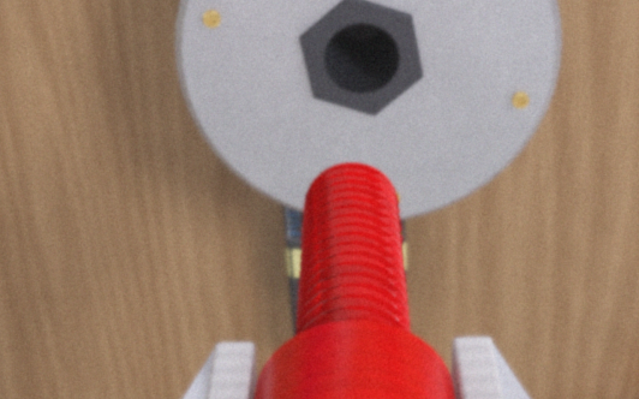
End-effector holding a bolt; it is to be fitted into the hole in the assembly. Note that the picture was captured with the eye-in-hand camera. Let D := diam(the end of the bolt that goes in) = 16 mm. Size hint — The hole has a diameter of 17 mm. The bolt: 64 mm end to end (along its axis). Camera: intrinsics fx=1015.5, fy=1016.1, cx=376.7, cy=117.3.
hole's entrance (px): (361,58)
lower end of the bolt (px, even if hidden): (351,201)
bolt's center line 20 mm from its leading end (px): (352,269)
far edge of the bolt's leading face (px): (352,238)
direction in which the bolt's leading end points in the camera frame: [-0.03, -0.43, 0.90]
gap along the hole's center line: 63.3 mm
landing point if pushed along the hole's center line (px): (349,58)
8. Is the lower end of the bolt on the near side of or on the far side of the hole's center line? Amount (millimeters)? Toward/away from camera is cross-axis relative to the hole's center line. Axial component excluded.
0.1 mm to the near side
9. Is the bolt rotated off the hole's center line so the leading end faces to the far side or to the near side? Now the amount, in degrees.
0°
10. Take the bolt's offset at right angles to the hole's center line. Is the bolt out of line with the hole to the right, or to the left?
left
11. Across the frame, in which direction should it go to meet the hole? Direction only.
right
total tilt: 0°
